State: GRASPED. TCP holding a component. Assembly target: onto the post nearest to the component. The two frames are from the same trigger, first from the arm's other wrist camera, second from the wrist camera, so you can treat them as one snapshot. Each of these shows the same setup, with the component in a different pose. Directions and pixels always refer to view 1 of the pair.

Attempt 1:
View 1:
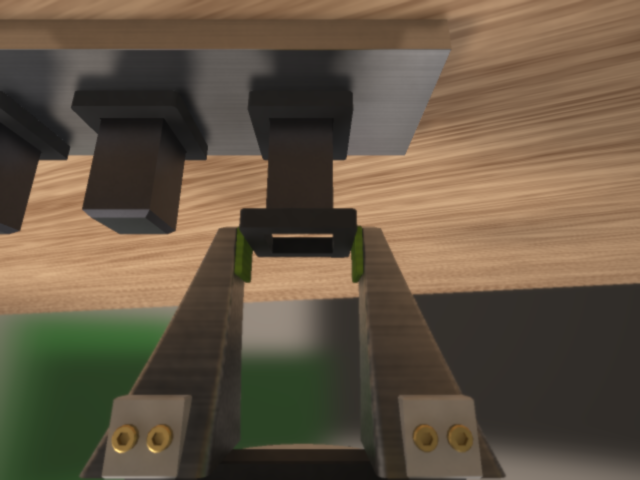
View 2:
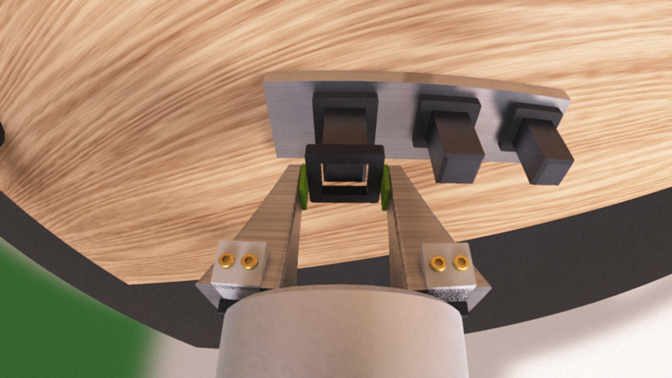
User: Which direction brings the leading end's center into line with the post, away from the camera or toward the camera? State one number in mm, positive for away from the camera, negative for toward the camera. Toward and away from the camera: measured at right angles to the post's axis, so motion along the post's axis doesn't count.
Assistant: 0
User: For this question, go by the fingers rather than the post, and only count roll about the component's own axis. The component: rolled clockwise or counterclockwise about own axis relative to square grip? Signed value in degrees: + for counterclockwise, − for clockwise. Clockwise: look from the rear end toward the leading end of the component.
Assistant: 0
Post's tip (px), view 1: (301, 226)
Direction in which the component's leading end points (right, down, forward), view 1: [0.00, -0.95, 0.30]

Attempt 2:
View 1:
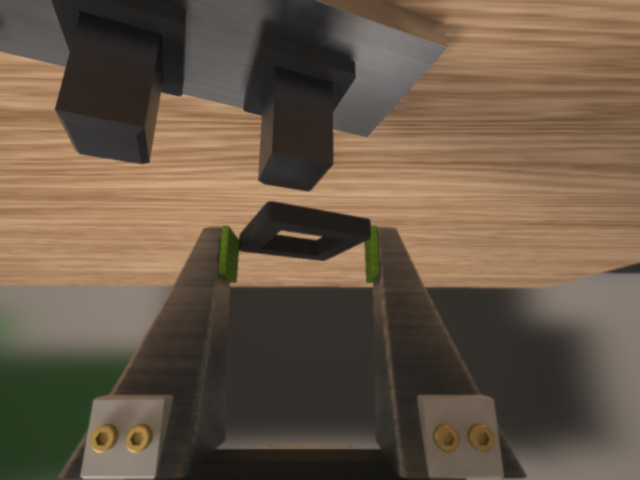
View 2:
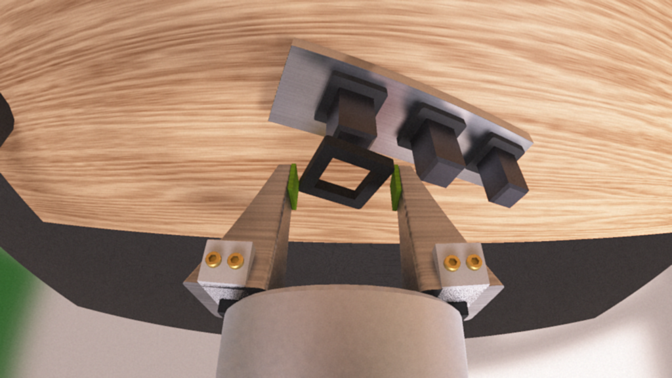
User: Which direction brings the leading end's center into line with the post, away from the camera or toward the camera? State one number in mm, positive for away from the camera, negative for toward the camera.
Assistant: -1
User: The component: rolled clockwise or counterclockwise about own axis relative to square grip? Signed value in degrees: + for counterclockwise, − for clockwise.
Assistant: -26
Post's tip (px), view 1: (293, 178)
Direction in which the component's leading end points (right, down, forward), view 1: [0.00, -0.95, 0.30]
